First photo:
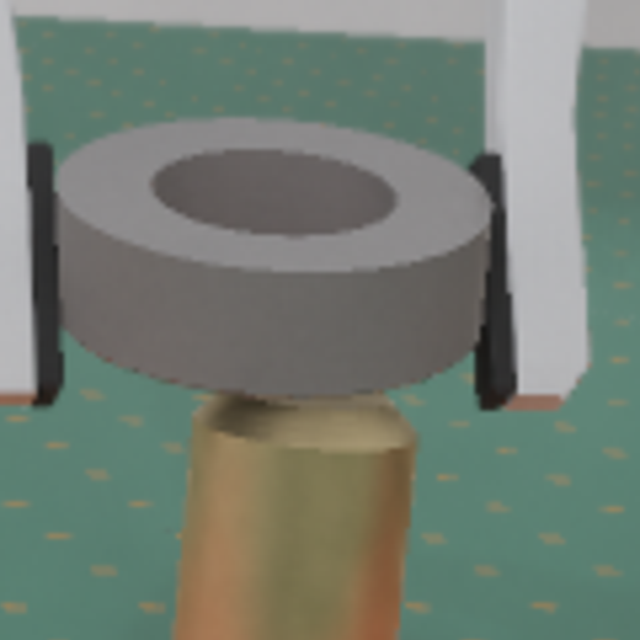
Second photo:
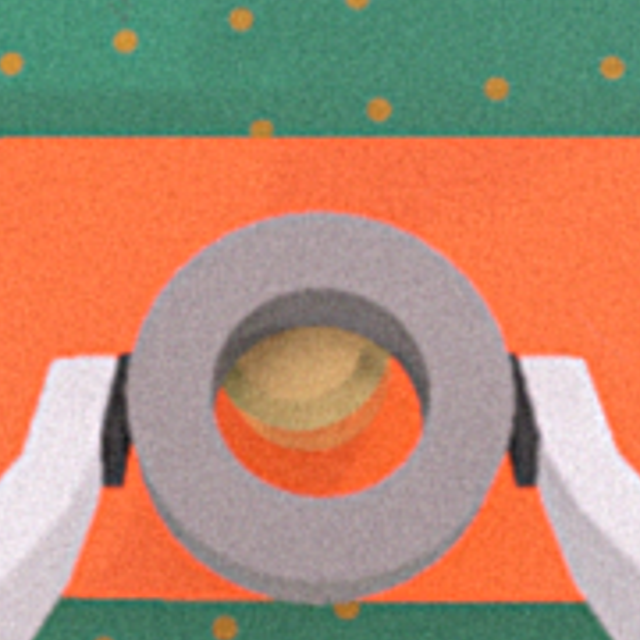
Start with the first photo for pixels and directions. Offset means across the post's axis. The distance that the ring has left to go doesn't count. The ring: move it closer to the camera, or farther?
Closer

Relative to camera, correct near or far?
Near

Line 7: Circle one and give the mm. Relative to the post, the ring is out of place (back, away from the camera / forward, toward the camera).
Back, away from the camera, 6.4 mm

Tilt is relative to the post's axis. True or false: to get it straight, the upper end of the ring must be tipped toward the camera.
False

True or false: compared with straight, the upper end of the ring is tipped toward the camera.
True

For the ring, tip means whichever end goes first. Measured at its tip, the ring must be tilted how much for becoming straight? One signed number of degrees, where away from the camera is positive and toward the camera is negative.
-11°

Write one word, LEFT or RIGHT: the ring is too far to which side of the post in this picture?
LEFT

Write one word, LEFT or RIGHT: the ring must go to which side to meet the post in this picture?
RIGHT
